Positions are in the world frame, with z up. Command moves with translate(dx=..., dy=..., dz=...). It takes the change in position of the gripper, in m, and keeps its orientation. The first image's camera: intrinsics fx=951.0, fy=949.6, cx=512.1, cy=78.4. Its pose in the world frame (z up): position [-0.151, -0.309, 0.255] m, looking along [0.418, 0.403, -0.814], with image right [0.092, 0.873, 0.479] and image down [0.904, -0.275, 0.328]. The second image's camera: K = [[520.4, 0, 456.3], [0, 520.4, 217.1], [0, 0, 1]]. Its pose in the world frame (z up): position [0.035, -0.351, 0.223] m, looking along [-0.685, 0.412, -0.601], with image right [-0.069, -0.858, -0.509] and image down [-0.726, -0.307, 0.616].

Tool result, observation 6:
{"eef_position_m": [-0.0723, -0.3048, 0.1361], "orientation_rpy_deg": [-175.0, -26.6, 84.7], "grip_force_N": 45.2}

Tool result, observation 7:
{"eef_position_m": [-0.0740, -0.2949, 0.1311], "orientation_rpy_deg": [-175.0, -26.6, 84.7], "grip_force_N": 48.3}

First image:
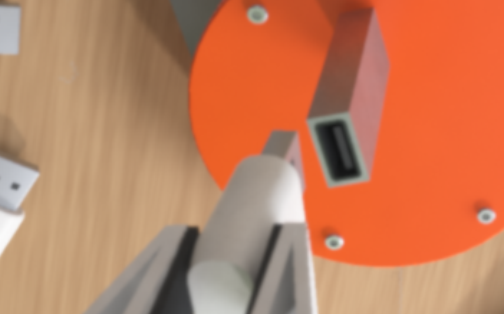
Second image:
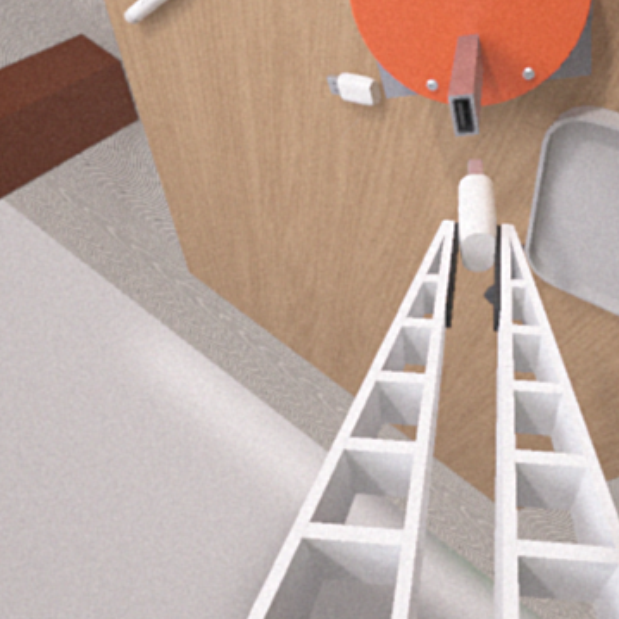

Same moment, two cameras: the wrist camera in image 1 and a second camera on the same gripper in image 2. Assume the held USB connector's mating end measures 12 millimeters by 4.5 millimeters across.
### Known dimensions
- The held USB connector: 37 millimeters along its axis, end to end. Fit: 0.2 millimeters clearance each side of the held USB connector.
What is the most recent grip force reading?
48.3 N
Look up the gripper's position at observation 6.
[-0.0723, -0.3048, 0.1361]
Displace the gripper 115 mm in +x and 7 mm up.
translate(dx=0.1150, dy=0.0000, dz=0.0070)
